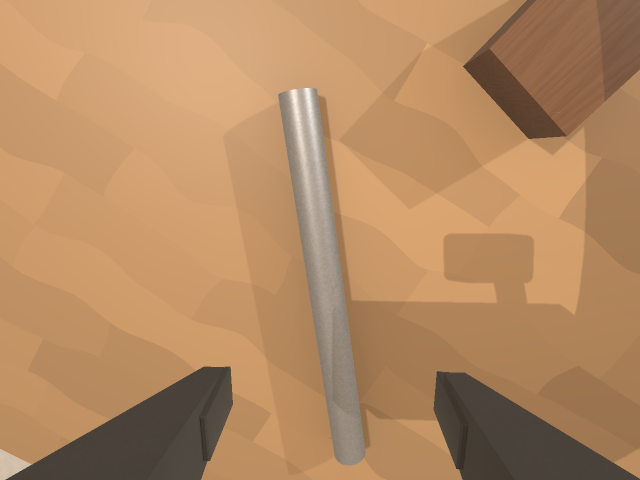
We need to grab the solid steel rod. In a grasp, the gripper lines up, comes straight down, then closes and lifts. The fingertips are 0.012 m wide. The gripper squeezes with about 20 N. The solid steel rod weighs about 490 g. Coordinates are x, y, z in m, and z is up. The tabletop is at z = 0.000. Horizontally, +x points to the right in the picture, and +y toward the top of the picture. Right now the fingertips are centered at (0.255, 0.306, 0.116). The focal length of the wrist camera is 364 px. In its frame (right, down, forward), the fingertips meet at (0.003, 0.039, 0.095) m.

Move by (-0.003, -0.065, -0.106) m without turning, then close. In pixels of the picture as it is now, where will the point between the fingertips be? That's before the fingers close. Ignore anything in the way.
(327, 371)

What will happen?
It swings in the fingers, since they grip too far from its center of mass.
